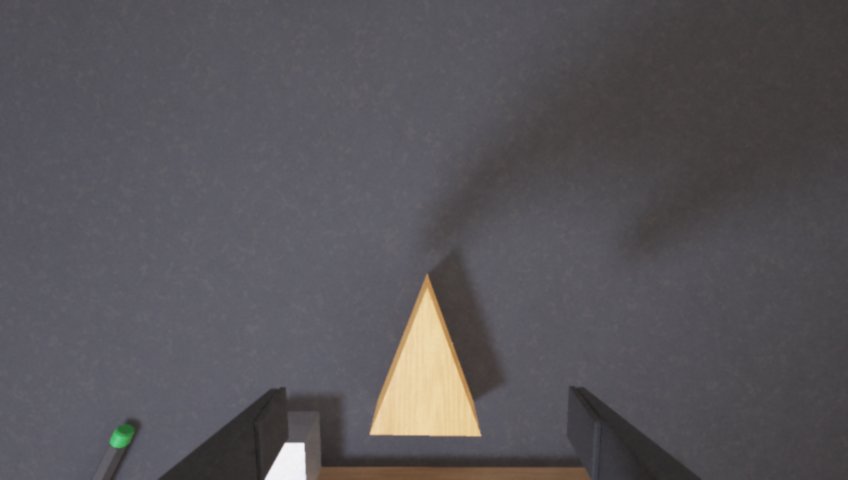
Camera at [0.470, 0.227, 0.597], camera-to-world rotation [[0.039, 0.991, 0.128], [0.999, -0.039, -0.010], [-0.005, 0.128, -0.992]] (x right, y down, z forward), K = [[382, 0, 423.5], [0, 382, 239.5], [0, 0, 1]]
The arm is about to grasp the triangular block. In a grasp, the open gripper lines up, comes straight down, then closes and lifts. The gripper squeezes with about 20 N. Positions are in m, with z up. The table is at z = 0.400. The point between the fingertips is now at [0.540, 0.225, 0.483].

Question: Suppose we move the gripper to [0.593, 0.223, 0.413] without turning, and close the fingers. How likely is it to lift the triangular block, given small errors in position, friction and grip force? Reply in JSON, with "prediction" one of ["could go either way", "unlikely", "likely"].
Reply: {"prediction": "could go either way"}
